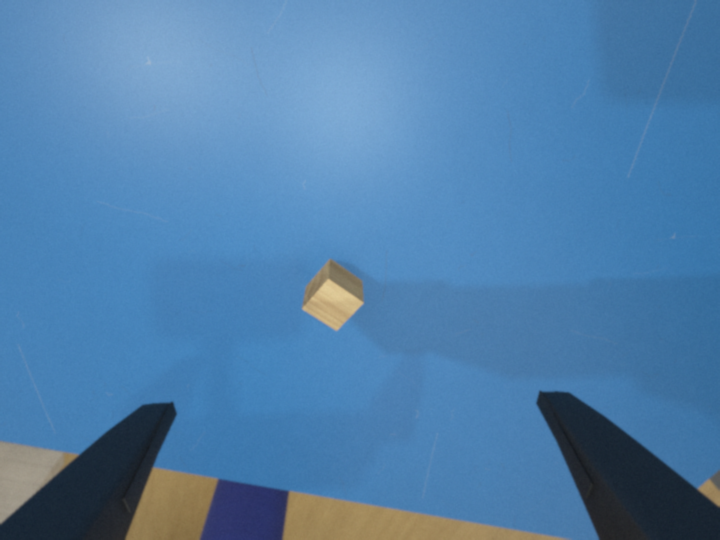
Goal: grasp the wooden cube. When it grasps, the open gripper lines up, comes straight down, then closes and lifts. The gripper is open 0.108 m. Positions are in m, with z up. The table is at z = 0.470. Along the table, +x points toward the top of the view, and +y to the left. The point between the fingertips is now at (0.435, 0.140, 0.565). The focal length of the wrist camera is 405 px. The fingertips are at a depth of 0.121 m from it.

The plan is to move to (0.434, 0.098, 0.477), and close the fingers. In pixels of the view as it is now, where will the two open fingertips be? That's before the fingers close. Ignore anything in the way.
(329, 268) and (548, 262)

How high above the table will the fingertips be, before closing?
0.007 m

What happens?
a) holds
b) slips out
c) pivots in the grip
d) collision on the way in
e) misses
d
